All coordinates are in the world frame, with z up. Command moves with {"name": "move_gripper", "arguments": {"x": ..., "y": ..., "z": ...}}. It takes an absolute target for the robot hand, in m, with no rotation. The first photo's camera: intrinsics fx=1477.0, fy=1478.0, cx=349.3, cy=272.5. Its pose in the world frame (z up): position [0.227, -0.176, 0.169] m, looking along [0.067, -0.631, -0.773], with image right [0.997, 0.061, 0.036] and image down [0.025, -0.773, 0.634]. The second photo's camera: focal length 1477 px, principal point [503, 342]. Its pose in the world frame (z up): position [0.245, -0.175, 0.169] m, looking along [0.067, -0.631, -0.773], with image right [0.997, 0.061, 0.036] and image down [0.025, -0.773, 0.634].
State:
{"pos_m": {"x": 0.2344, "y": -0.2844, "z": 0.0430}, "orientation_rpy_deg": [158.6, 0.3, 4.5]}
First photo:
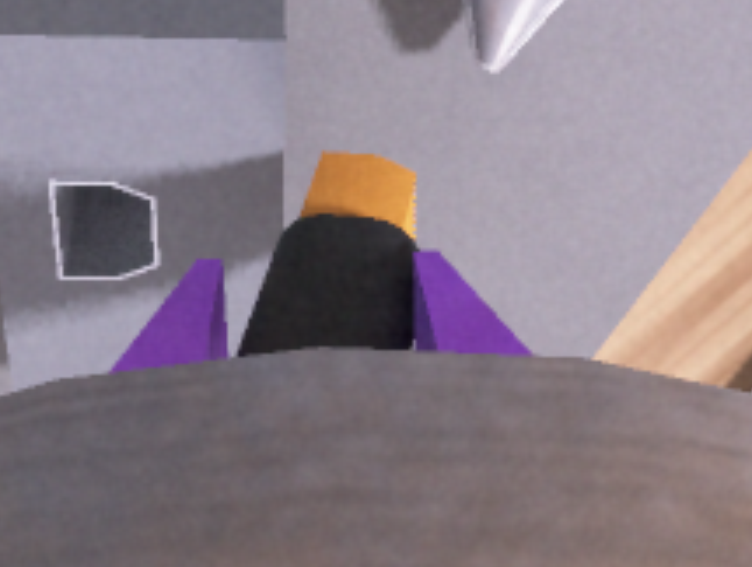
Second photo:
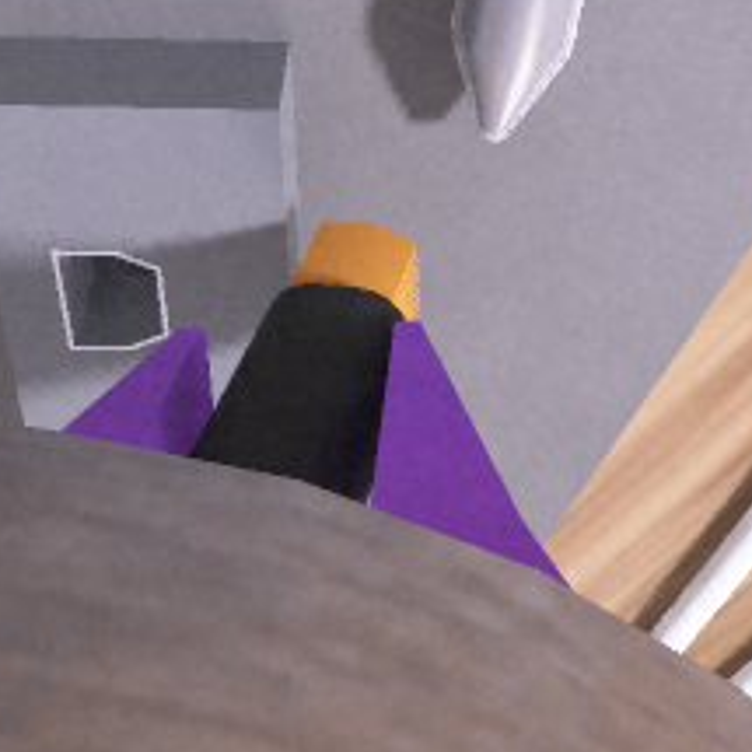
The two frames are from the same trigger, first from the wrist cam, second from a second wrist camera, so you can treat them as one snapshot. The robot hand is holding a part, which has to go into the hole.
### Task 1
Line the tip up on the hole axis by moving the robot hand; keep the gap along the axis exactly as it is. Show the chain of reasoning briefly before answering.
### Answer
Now at {"x": 0.2344, "y": -0.2844, "z": 0.0430}
Move by {"x": -0.0334, "y": -0.0085, "z": 0.0000}
x: 0.2344 - 0.0334 = 0.2010
y: -0.2844 - 0.0085 = -0.2929
z: 0.0430 + 0.0000 = 0.0430
=> {"name": "move_gripper", "arguments": {"x": 0.2010, "y": -0.2929, "z": 0.0430}}
